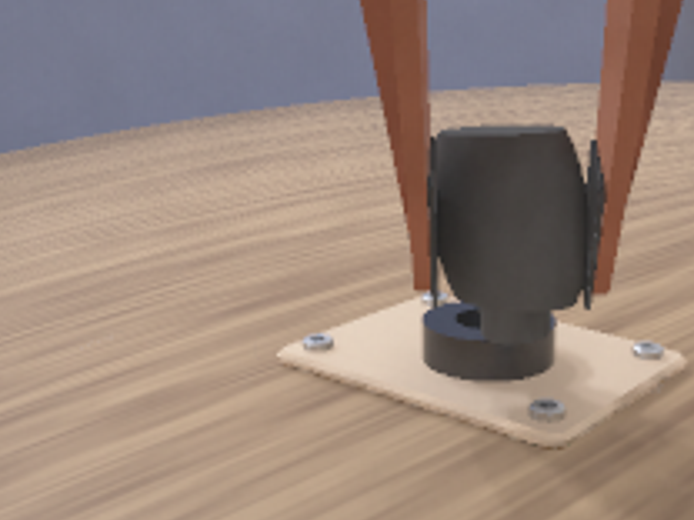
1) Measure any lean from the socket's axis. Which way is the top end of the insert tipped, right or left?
It's tipped left.
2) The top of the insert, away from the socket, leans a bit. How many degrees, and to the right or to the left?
5° to the left
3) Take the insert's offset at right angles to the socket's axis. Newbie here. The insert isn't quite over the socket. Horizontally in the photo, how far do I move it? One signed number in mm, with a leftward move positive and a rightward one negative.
+4.1 mm
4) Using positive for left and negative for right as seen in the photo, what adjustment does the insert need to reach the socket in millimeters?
+4.1 mm
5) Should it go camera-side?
No.
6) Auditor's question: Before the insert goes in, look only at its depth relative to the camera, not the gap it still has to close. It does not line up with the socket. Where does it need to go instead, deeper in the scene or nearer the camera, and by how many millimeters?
Deeper in the scene, 9.3 mm
